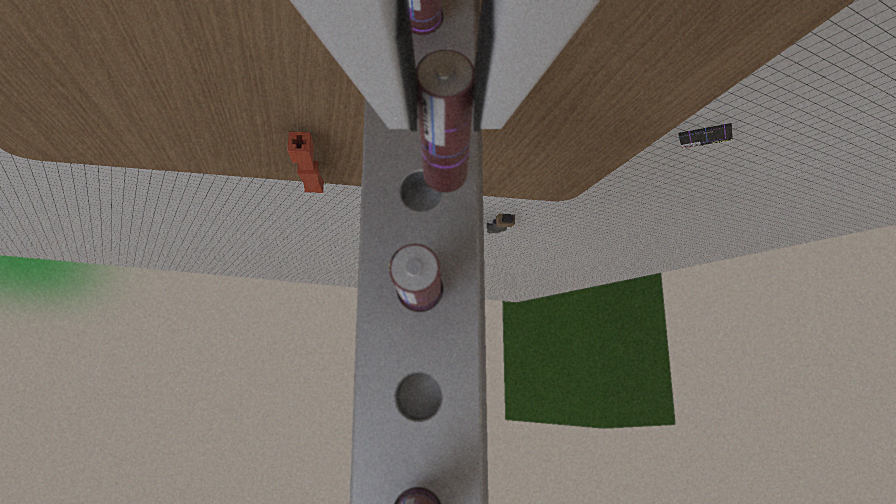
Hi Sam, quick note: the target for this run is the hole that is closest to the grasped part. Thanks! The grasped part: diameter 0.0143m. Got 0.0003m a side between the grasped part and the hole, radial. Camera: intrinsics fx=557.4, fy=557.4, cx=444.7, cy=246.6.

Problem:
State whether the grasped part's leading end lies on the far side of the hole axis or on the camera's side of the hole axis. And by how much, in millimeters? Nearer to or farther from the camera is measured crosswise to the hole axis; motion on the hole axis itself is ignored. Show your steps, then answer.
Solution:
Tip at [445, 173], hole at [421, 190]
Gap along the axis ≈ 19.7 mm
Pushed straight in, it lands at [445, 193]
Its miss has a component of 4.7 px towards the camera
Scale that way ≈ 2.66 px/mm
Offset = 4.7 / 2.66 = 1.8 mm
So: 1.8 mm to the camera's side

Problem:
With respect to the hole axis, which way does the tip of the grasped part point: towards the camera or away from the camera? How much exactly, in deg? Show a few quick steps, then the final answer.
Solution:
If it were straight, the grasped part would be seen about 21° from end-on
It's seen about 28° from end-on
Its back end leans 28 - 21 = 7° away from the camera, so its tip points towards the camera
So: 7° towards
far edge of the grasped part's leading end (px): [444, 153]
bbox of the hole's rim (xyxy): [400, 170, 441, 210]
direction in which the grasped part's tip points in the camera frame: [0.00, 0.35, 0.94]
